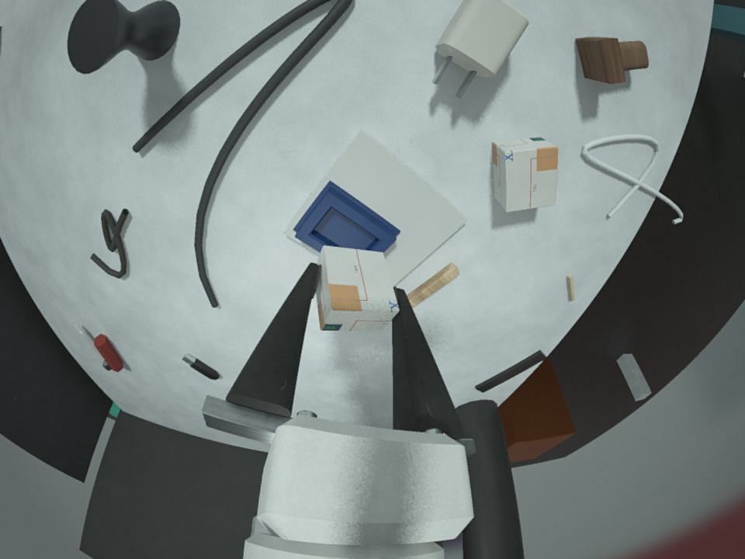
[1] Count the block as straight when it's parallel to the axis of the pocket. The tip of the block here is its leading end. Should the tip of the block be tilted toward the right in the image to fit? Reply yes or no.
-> yes

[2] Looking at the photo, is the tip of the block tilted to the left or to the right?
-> To the left.

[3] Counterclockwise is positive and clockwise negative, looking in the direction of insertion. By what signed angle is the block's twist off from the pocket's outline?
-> +18°

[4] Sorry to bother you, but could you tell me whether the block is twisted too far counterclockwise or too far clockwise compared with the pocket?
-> Counterclockwise

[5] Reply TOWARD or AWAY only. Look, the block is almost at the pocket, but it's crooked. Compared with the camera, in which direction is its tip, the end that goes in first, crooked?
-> TOWARD

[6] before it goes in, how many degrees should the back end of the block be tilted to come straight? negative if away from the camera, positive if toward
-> +13°

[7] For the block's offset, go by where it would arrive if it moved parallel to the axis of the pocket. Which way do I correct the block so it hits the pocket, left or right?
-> left

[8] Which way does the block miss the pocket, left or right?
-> right

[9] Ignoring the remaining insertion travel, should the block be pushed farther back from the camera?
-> No.

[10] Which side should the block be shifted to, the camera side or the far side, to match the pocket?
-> The camera side, 1.6 mm.
